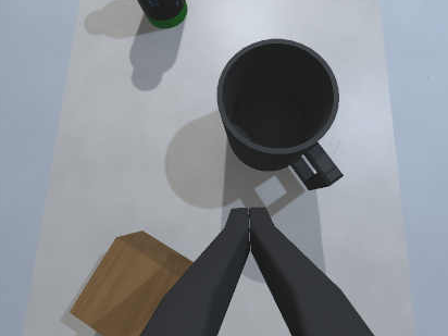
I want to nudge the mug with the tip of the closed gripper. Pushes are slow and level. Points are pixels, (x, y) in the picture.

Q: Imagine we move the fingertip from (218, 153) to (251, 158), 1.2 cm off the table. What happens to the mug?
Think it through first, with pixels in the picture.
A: In the picture, it goes mostly right.
The center of mass is at (275, 124). Projected to the push's height, it's at (272, 132).
The push's line passes below the center of mass.
Pushing right, below the center of mass, turns it counterclockwise.
Answer: It slides, and turns counterclockwise by about 20° (seen from above).
